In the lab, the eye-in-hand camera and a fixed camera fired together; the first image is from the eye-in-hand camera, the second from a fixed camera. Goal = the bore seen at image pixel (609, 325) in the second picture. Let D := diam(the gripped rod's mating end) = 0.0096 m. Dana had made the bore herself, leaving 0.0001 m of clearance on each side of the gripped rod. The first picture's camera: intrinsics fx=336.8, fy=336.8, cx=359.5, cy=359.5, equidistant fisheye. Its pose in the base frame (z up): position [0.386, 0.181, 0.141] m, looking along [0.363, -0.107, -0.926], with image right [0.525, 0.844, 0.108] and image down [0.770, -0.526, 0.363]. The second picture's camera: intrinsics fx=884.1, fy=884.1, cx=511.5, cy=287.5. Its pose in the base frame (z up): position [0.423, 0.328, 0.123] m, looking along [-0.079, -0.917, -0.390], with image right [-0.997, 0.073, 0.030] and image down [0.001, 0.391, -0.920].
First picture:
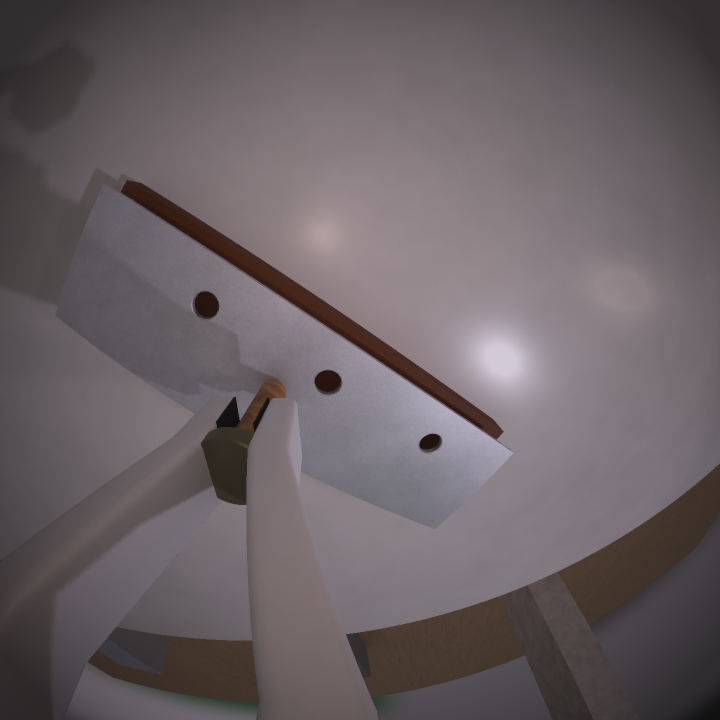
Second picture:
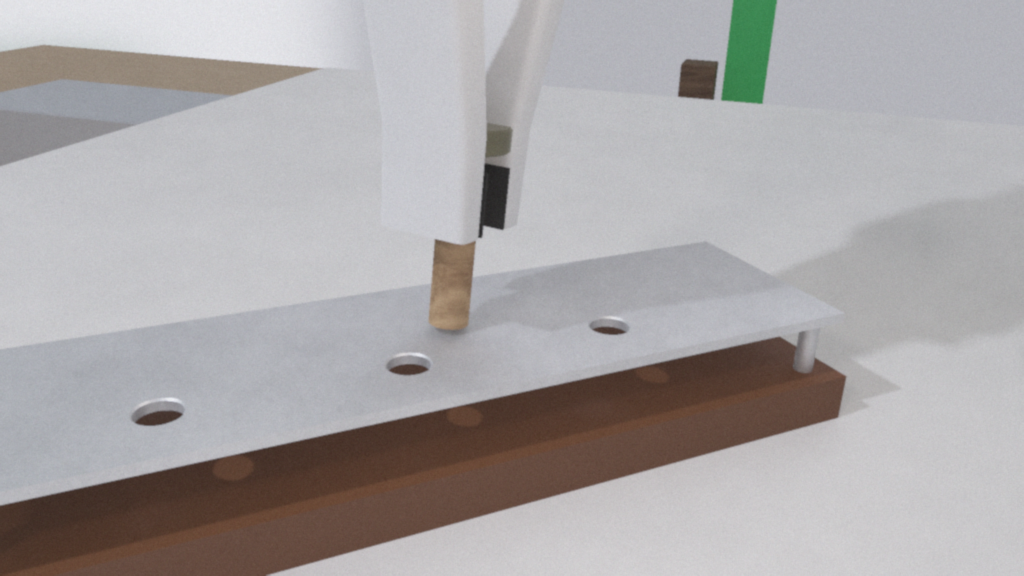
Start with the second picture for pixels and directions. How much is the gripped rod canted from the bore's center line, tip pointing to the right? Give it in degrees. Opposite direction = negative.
-4
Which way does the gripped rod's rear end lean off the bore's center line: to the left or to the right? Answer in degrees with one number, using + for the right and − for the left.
4
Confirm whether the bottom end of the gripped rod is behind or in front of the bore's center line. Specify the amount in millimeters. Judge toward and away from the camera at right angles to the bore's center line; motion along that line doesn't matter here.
in front, 5.5 mm
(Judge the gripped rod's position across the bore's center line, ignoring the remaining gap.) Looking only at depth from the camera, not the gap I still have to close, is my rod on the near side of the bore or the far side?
It's on the near side.
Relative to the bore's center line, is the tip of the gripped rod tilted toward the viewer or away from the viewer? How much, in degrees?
toward, 5°
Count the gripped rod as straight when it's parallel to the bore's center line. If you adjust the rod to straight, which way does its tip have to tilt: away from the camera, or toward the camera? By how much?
Away from the camera, 5 degrees
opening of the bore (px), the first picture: (204, 305)
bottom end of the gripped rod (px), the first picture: (273, 392)
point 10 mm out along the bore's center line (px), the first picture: (195, 312)
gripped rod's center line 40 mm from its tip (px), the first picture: (239, 457)
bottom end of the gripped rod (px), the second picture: (448, 322)
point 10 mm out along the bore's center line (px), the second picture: (612, 287)
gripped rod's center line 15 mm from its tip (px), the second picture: (453, 262)
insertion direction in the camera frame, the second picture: [-0.03, 0.92, 0.39]
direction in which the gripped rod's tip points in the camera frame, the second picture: [-0.10, 0.95, 0.31]
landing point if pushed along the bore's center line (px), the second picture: (448, 328)
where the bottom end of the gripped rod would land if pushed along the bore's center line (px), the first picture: (273, 390)
